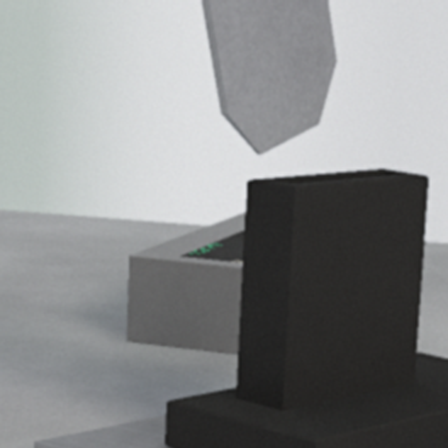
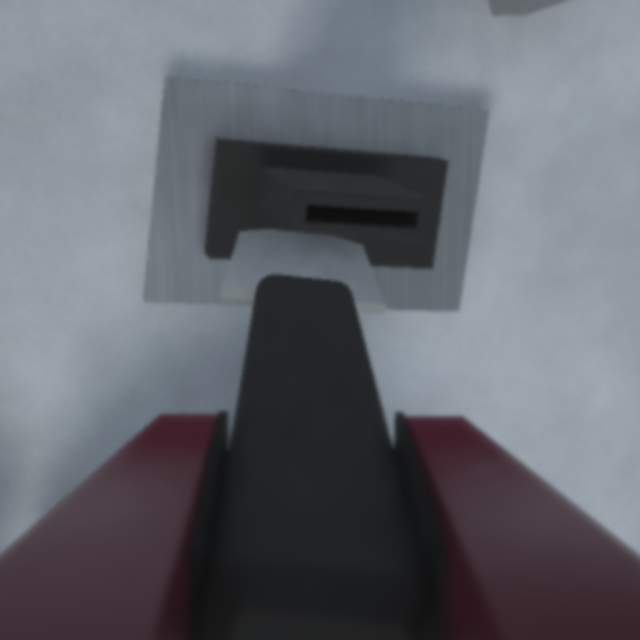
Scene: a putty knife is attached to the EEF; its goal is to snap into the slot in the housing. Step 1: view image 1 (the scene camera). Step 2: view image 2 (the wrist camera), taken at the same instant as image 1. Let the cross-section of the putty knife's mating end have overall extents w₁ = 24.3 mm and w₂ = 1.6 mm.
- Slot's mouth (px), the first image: (340,176)
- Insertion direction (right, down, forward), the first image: [-0.06, 0.96, 0.26]
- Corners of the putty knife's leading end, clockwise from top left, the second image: (268,229), (332,235), (332,239), (267,232)
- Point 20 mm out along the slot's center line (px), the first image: (349,44)
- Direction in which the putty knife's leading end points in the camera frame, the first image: [0.14, 0.88, 0.46]
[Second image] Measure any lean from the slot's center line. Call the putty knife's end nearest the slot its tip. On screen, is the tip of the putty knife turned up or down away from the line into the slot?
down
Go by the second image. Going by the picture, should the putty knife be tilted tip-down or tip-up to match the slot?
tip-up
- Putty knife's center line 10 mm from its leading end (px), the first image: (278,73)
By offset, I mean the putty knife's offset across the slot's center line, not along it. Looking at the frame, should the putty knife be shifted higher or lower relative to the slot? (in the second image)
Higher
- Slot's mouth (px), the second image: (363,216)
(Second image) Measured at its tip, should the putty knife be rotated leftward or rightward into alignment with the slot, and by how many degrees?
Leftward, 17°
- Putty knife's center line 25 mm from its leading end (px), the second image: (301,260)
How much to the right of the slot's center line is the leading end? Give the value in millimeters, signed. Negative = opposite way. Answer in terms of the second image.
-16.7
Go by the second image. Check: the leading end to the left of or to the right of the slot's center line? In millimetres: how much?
Left, 16.7 mm
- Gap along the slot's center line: 6.7 mm
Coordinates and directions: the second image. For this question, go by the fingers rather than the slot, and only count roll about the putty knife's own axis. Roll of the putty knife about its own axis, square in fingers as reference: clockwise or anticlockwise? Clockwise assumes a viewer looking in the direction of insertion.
Clockwise
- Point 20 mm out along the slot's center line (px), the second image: (400,237)
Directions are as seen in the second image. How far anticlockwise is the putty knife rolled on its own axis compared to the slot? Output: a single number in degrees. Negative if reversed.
1
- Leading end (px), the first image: (288,139)
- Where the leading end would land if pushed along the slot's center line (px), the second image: (290,227)
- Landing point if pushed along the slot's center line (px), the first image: (286,185)
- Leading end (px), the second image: (300,234)
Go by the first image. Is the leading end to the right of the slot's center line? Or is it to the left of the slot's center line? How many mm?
Left, 8.1 mm
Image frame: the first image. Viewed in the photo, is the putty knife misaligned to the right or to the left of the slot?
Left
